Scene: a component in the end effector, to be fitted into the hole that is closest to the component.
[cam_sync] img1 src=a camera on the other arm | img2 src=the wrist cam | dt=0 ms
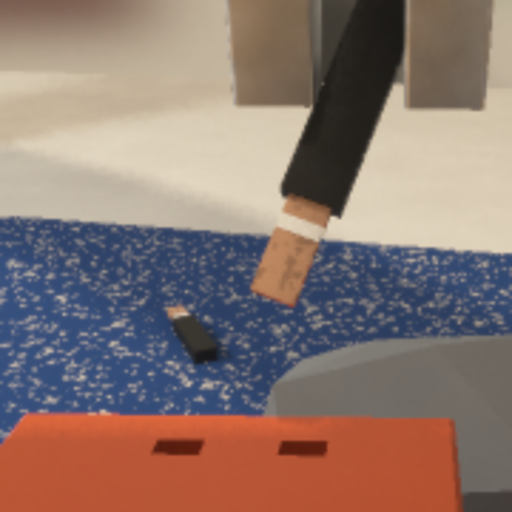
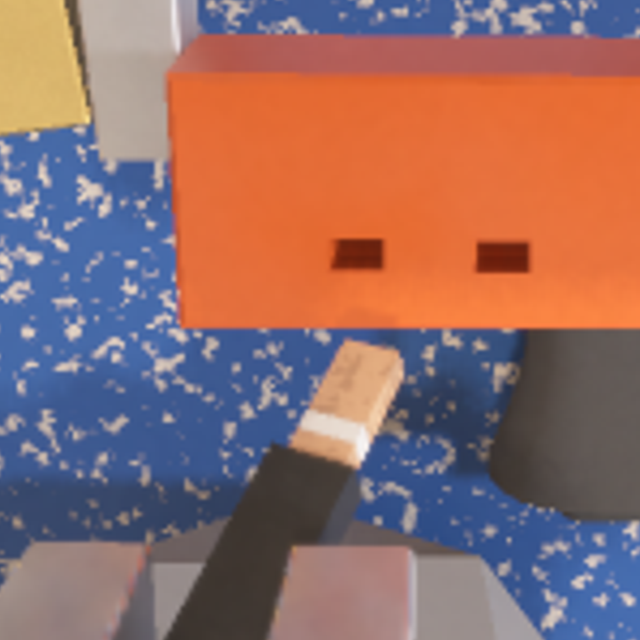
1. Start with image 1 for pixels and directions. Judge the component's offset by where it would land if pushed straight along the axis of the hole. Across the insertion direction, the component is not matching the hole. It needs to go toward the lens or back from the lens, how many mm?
Toward the lens, 2.6 mm.
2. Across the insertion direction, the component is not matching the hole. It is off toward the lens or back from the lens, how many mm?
Back from the lens, 2.6 mm.
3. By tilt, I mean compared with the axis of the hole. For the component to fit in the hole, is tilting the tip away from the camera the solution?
Yes
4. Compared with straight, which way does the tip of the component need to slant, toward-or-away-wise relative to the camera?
Away from the camera
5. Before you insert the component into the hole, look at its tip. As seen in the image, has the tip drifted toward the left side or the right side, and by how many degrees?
The left side, 23 degrees
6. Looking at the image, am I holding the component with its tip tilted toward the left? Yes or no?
Yes
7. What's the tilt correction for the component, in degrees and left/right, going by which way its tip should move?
23° right
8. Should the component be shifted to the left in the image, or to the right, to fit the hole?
It should be shifted to the right.
